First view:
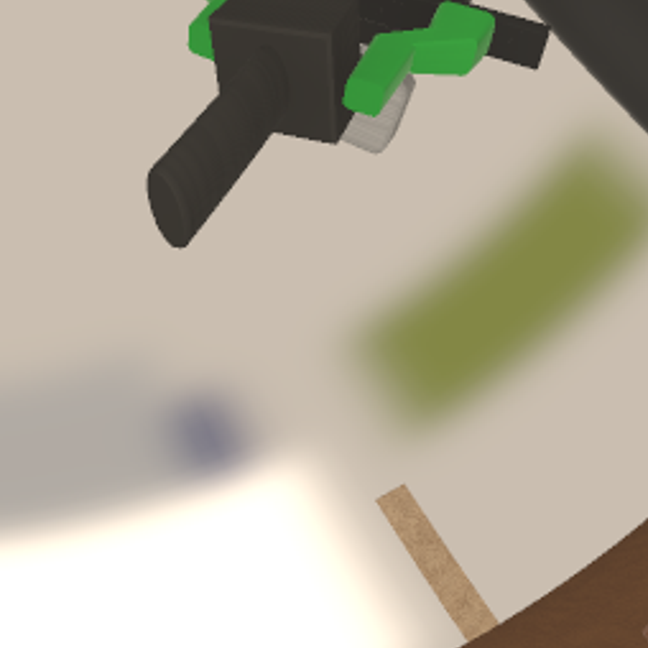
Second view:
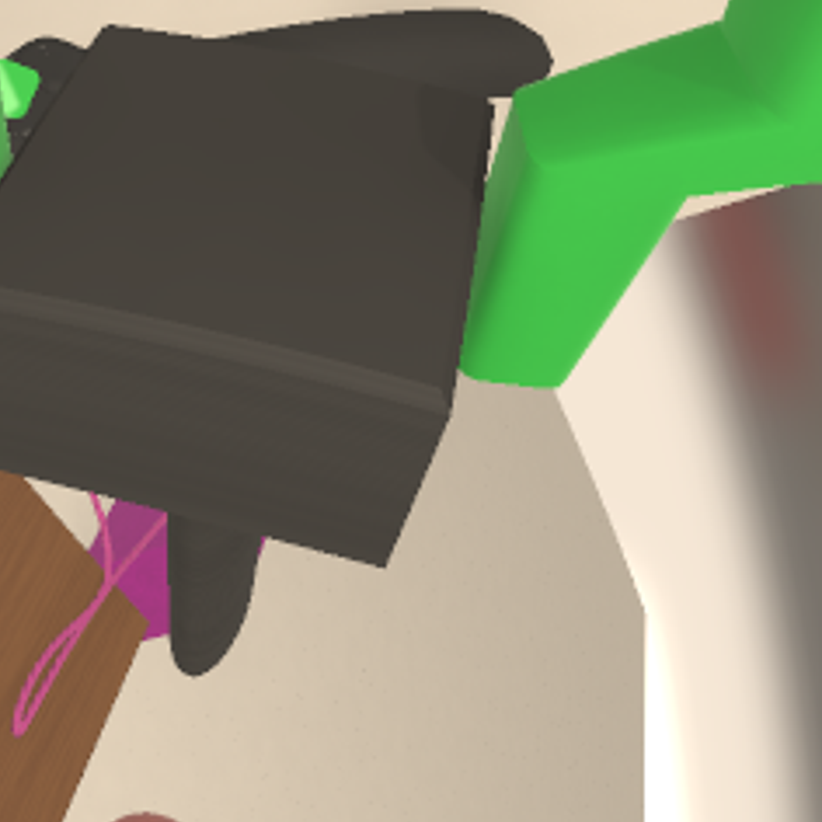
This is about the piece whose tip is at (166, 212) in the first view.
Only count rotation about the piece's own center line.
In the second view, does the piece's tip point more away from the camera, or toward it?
away
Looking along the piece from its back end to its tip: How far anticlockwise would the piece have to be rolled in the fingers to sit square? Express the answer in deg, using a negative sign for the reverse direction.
12
